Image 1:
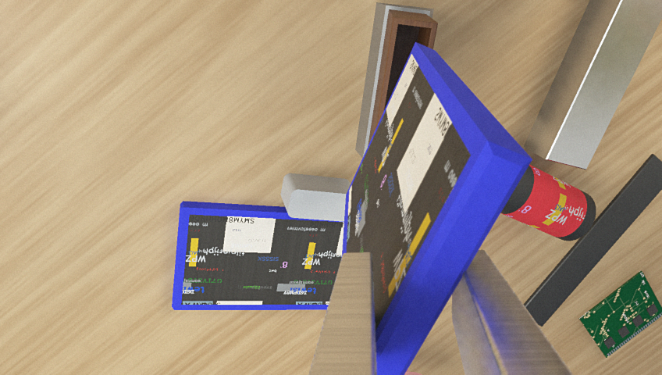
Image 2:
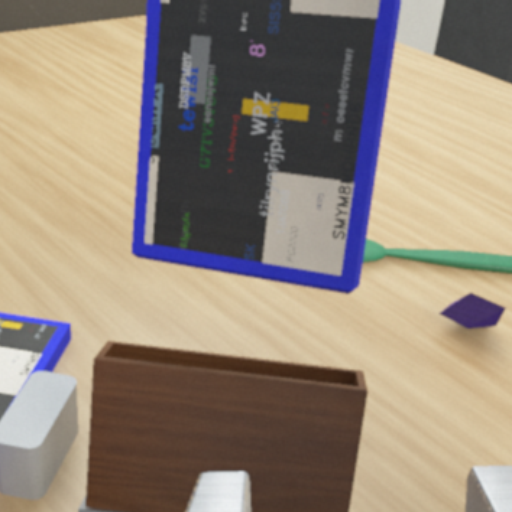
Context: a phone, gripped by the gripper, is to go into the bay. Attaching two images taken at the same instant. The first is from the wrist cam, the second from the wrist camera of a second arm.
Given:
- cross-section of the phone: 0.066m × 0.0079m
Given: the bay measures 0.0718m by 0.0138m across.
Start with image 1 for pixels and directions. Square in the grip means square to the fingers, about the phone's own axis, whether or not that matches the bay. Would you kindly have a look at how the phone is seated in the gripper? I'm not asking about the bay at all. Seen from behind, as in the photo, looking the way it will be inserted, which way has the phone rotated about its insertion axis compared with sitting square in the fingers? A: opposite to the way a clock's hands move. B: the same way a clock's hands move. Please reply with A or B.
B
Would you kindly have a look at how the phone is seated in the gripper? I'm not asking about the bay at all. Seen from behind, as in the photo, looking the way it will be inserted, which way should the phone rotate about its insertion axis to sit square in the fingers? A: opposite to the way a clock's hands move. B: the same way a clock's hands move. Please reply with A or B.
A
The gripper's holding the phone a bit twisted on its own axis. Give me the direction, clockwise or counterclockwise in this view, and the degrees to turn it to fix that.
Counterclockwise, 25°
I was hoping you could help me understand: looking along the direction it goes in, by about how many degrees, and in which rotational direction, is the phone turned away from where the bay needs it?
15° clockwise
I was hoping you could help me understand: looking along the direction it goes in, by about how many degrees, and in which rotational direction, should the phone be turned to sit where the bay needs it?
15° counterclockwise
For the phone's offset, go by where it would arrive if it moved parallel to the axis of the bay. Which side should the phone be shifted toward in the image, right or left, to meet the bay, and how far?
Right, 6.2 mm
